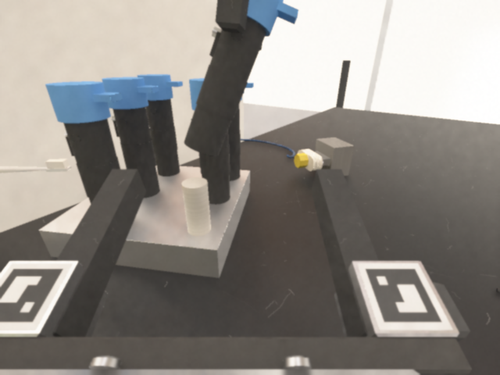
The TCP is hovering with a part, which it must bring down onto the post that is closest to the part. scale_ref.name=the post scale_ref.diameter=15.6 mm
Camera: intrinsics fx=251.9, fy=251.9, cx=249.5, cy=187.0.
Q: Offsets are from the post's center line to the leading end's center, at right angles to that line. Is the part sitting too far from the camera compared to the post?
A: Yes
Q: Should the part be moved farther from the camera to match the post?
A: No
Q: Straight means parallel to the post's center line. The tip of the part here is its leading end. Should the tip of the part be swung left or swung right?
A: It should be swung right.
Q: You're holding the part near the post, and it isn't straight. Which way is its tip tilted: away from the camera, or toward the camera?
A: toward
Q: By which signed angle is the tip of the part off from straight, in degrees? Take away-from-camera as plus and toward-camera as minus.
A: -3°
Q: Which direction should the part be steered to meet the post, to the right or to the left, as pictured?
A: It should be steered to the left.
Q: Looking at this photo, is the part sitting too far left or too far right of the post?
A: It's sitting too far right.
